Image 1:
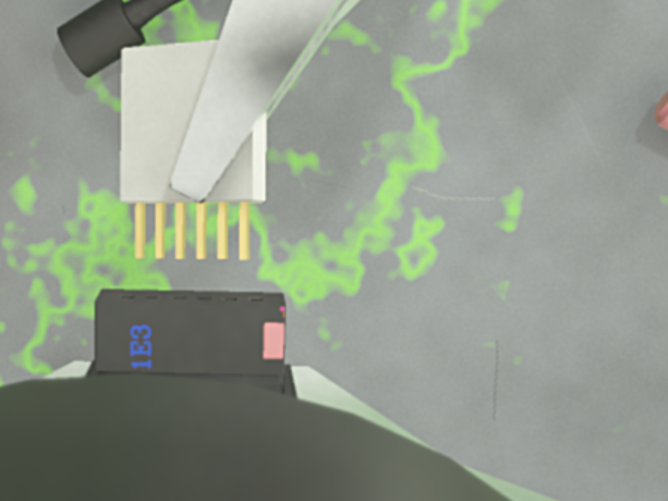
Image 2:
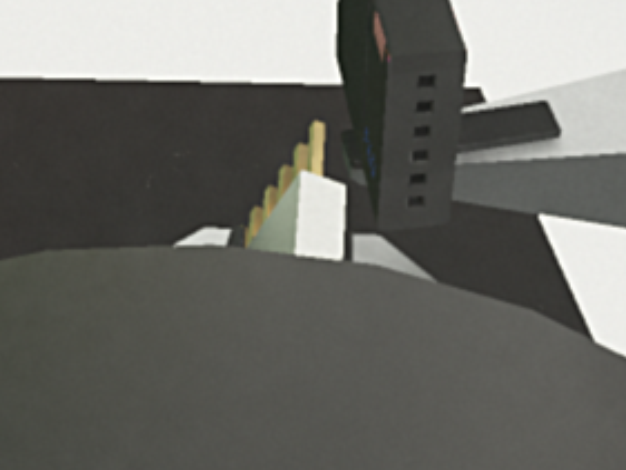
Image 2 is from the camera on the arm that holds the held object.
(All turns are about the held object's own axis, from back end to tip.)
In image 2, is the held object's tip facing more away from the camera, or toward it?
away
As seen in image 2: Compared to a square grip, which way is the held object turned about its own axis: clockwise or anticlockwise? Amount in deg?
24.8° clockwise
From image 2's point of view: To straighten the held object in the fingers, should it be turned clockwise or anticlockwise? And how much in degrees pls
24.8° anticlockwise
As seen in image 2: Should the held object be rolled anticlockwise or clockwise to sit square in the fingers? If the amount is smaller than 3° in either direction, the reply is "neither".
anticlockwise
